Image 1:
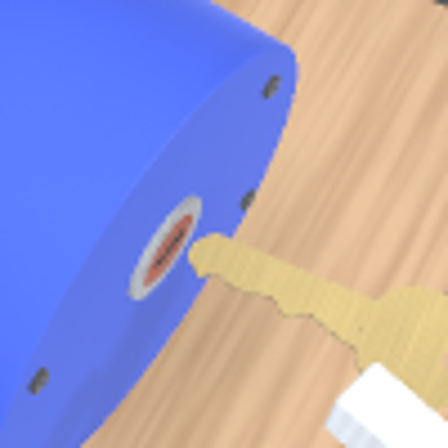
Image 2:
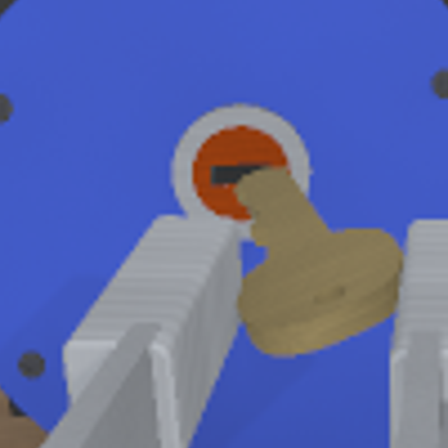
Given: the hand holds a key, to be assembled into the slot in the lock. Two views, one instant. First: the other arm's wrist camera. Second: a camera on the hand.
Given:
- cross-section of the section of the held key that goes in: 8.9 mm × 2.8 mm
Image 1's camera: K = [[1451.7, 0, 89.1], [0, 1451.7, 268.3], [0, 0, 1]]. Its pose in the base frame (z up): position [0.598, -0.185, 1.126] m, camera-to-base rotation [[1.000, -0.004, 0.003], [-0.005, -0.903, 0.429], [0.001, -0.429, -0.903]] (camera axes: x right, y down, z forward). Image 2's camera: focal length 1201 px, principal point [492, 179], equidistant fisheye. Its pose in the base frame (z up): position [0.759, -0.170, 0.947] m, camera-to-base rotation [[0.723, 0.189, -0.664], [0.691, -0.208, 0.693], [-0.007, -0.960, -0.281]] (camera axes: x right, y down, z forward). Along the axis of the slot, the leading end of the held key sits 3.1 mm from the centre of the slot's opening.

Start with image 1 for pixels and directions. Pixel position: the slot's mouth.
[168, 249]
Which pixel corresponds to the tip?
[190, 250]
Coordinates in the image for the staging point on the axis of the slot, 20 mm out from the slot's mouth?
[264, 311]
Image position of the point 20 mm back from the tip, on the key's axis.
[296, 295]
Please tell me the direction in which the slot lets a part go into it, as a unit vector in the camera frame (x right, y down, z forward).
[-0.81, -0.53, 0.25]
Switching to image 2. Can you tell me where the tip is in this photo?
[256, 180]
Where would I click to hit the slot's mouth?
[241, 174]
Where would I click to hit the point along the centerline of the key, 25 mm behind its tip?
[291, 237]
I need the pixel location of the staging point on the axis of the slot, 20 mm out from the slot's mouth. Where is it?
[237, 214]
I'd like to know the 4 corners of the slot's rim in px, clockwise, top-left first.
[210, 166], [270, 162], [272, 182], [211, 185]
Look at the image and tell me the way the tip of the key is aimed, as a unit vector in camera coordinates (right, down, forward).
[-0.36, -0.29, 0.89]
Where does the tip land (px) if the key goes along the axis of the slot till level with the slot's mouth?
[256, 174]
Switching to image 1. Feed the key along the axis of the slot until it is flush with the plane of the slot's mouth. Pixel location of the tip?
[176, 240]
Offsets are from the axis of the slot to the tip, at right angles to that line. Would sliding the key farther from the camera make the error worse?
Yes
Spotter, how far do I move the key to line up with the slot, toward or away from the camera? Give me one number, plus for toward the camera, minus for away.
+1.2 mm
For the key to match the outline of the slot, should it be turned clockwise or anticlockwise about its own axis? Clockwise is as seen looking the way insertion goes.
Clockwise
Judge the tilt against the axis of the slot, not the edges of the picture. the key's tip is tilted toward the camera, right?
yes
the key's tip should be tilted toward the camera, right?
no
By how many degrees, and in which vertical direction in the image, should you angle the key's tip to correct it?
9° up
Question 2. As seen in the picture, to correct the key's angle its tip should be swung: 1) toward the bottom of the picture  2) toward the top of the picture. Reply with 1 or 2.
2
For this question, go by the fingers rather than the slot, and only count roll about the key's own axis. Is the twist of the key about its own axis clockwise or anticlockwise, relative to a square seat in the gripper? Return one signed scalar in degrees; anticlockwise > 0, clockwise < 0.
+18
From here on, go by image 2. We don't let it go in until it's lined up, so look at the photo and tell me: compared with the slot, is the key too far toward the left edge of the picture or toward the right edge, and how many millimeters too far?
Toward the right edge, 2.4 mm
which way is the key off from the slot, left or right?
right
